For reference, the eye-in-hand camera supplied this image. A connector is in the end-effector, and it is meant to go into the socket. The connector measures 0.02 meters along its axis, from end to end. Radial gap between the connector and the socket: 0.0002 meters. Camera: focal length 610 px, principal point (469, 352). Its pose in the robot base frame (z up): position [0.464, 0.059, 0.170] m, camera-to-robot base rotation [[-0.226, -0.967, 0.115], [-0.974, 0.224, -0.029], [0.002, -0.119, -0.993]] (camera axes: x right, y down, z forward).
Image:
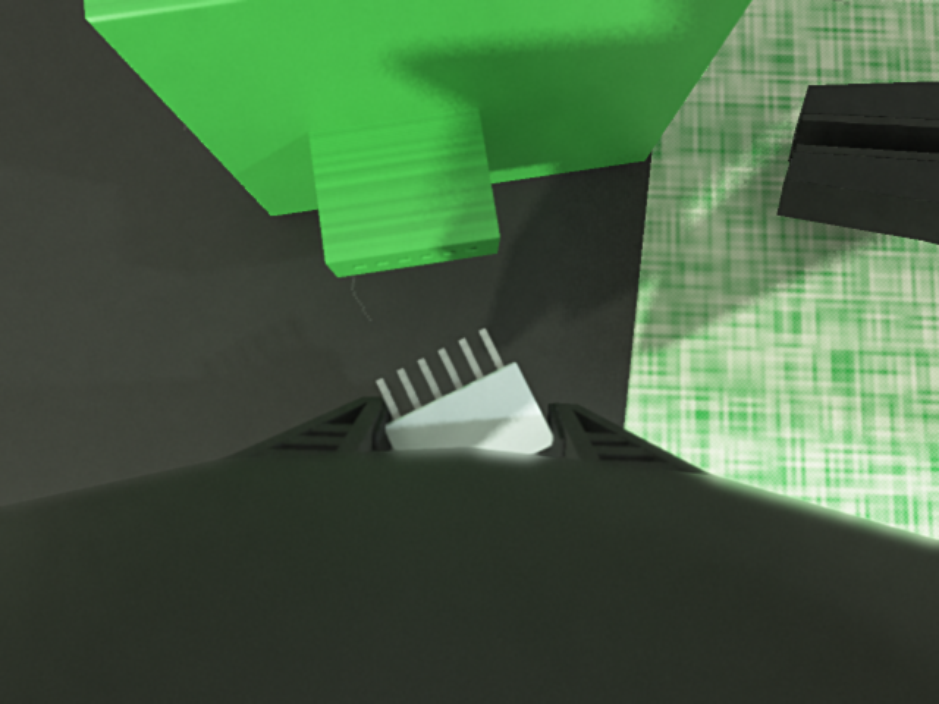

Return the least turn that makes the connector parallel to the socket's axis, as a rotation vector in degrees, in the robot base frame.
[0, 2, -17]
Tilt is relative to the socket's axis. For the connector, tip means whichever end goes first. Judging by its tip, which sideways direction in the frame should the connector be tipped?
Right
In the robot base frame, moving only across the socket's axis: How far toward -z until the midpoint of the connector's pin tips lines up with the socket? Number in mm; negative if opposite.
-1.7
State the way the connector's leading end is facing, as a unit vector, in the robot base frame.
[0.97, 0.22, 0.03]
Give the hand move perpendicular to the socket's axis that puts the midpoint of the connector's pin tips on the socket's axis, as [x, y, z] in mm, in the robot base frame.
[0.0, 0.1, 1.7]
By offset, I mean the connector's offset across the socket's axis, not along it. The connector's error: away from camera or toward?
Away from the camera.
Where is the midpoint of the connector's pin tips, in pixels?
(430, 354)
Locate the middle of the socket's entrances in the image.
(415, 258)
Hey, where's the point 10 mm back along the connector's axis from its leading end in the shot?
(459, 413)
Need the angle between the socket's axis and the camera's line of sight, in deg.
74
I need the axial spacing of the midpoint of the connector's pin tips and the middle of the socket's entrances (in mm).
15.0
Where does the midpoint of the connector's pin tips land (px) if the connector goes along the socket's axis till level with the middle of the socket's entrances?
(417, 260)
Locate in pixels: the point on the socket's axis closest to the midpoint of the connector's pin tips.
(429, 353)
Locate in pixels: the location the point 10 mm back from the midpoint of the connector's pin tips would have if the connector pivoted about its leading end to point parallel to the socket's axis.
(440, 419)
